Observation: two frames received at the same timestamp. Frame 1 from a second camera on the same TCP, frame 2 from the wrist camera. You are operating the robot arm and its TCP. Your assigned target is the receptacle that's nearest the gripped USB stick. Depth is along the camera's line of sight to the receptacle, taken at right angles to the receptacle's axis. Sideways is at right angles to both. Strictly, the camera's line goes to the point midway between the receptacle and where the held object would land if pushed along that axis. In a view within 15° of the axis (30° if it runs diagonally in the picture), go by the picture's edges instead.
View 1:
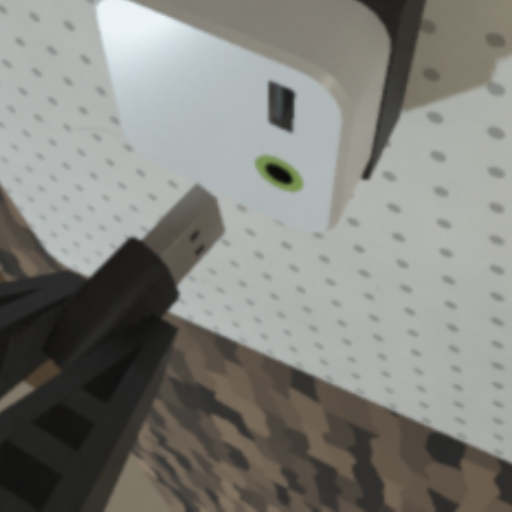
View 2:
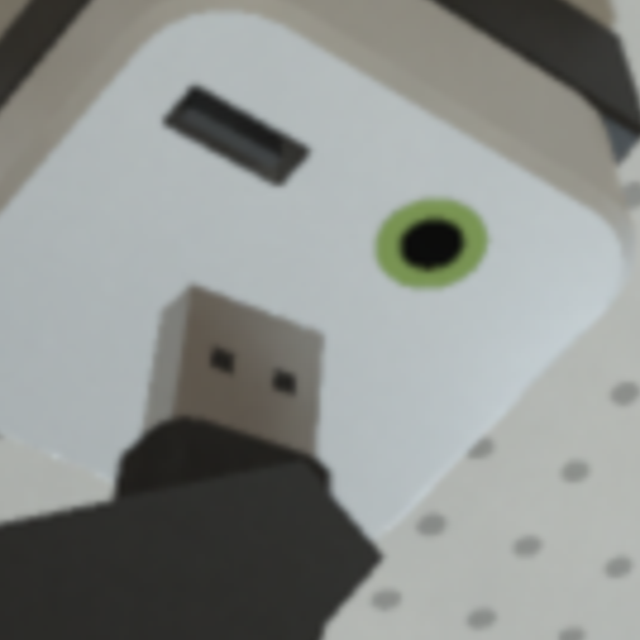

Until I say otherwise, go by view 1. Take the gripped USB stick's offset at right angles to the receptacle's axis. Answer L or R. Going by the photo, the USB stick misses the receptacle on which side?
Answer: L

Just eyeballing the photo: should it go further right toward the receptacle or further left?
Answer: It should go further right.

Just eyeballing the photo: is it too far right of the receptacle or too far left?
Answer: It's too far left.

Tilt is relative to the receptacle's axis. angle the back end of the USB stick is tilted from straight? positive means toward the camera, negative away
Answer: -9°

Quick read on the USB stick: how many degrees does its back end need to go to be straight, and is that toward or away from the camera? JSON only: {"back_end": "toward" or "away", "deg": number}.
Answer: {"back_end": "toward", "deg": 9}

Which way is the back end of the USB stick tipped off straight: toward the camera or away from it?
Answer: The back end is tipped away from the camera.

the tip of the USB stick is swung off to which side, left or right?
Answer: right

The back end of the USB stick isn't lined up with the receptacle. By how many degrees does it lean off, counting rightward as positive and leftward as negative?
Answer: -11°

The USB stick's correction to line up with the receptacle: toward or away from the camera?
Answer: Toward

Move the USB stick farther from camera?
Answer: No

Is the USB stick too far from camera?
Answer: Yes
